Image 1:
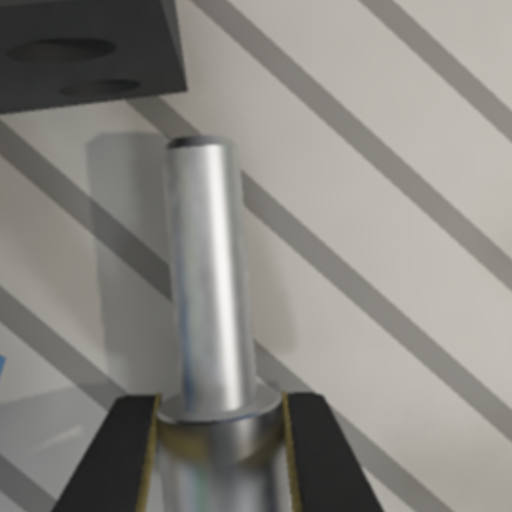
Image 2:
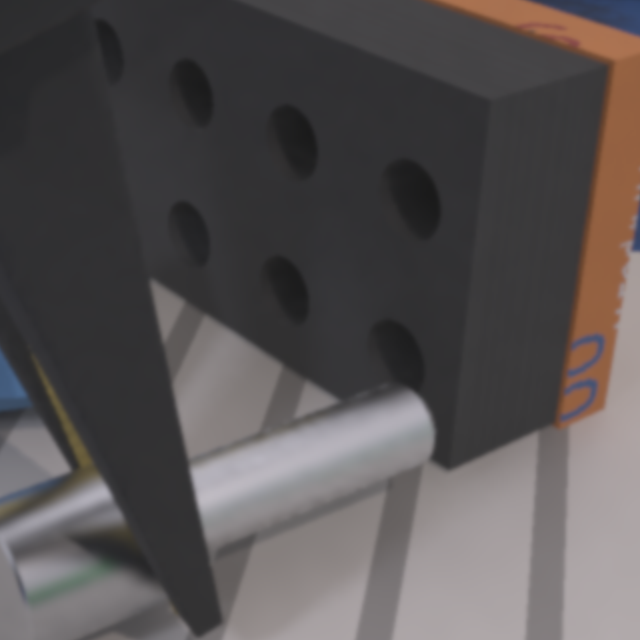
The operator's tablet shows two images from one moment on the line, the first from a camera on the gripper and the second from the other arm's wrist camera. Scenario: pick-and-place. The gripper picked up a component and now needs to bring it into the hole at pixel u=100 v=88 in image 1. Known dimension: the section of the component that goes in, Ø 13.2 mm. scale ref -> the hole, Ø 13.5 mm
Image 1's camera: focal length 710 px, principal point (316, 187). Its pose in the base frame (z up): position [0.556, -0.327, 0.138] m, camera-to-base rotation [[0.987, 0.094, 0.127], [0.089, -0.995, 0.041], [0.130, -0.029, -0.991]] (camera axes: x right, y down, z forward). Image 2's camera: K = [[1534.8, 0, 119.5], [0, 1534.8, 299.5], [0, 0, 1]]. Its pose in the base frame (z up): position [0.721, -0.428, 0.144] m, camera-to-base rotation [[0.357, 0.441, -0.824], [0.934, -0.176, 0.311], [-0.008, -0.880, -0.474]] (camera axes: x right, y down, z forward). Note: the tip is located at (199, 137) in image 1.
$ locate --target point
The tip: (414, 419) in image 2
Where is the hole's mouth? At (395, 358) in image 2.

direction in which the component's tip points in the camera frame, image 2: [0.86, -0.27, 0.43]
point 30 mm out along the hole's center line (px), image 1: (125, 264)
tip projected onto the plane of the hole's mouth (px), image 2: (462, 399)
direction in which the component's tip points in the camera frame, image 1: [-0.07, -1.00, -0.01]

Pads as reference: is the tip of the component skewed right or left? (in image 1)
left

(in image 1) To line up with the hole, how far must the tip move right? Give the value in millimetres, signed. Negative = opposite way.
-15.1

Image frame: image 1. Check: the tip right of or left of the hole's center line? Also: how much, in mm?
15.1 mm right
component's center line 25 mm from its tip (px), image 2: (281, 472)
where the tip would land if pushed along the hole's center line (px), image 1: (190, 77)

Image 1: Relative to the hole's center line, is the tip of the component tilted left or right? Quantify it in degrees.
3.7 degrees right

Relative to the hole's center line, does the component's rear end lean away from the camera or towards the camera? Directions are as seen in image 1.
away
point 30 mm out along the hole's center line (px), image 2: (252, 415)
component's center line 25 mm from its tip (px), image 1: (210, 282)

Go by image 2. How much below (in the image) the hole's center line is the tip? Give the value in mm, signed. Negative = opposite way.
+10.1
